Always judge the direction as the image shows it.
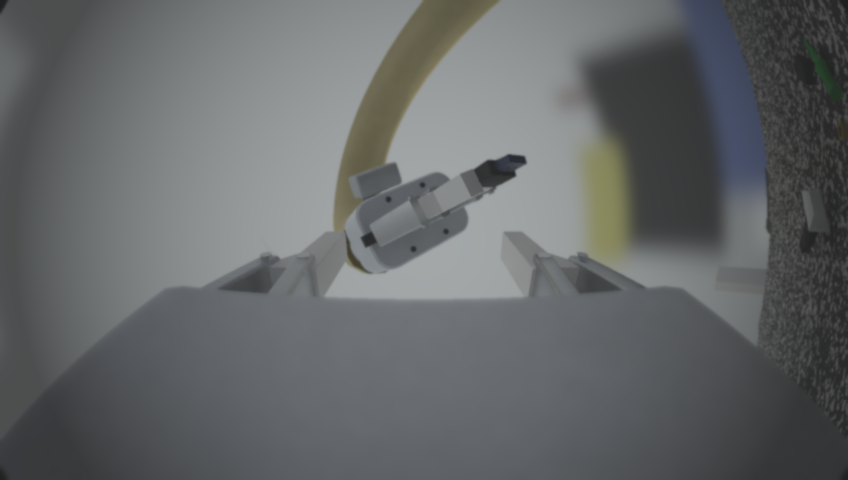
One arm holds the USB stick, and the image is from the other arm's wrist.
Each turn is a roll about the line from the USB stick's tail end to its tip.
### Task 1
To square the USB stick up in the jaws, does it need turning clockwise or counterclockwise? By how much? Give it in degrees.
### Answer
19.8° counterclockwise
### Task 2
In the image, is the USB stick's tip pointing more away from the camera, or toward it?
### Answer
toward
